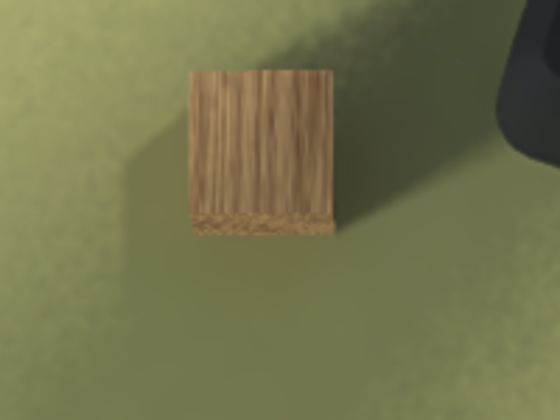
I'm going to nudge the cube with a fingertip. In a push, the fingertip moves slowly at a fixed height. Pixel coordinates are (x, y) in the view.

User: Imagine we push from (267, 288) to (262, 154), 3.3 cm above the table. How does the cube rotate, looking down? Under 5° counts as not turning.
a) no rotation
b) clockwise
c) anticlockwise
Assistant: a
